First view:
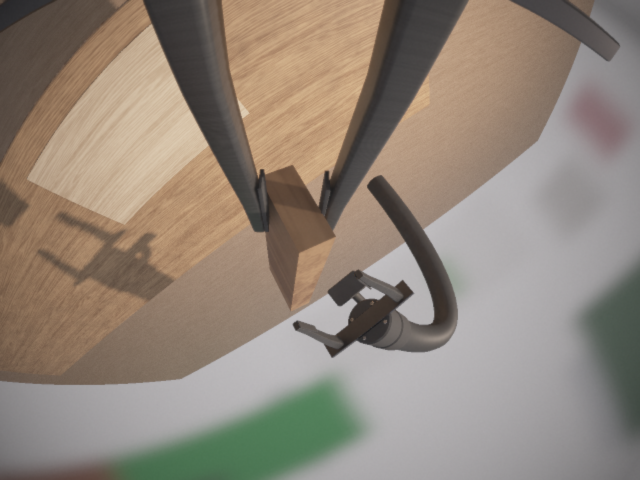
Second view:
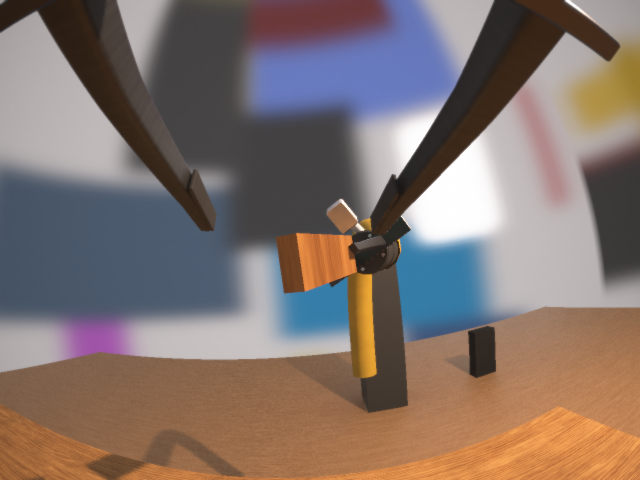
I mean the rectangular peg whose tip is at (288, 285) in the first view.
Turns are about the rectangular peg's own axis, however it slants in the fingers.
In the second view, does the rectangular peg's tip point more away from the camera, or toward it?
toward
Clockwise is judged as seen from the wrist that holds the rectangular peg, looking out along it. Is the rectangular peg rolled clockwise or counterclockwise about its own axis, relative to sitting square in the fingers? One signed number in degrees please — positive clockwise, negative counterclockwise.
-27
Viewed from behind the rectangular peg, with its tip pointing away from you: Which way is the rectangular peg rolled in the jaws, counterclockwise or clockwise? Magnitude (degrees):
counterclockwise, 27°
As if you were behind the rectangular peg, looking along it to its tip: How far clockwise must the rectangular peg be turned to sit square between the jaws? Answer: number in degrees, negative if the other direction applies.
27
